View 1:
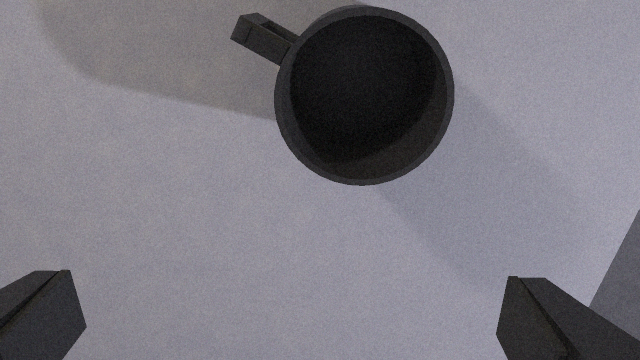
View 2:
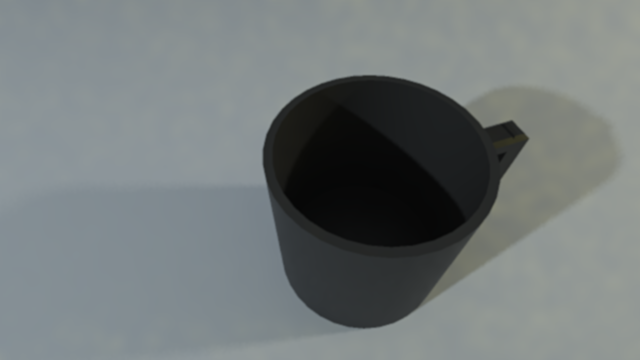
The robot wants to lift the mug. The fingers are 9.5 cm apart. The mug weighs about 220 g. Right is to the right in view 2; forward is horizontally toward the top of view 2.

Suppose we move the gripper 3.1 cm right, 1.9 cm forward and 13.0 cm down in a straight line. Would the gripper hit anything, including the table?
No
